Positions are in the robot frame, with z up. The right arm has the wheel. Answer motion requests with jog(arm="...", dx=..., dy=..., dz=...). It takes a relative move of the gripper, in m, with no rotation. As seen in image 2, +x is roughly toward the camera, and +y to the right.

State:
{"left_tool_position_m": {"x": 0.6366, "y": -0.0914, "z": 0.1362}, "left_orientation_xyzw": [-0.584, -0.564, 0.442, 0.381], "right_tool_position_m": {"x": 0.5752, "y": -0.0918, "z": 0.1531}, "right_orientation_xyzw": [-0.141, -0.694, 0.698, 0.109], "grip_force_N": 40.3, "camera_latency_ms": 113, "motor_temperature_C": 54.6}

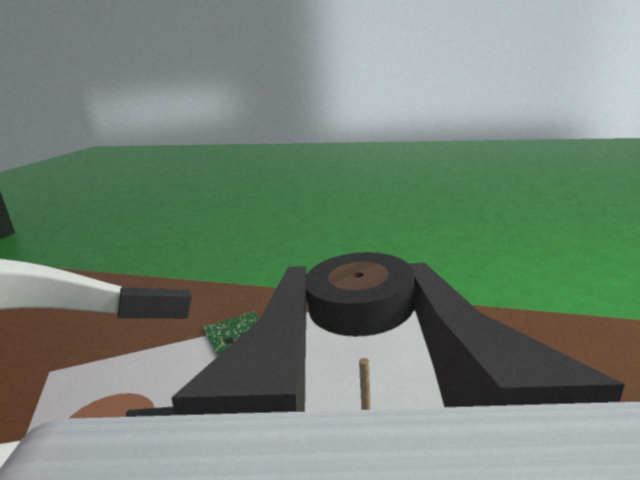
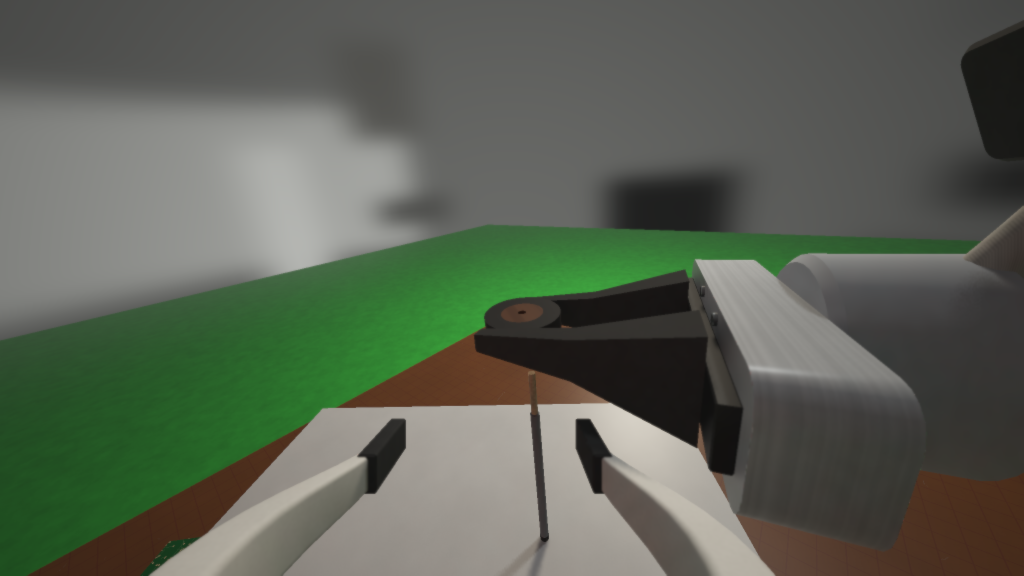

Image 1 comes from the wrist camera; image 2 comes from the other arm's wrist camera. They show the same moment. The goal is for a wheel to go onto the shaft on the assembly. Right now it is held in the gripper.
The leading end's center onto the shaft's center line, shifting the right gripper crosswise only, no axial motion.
jog(arm="right", dx=0.0009, dy=0.0022, dz=0.0000)
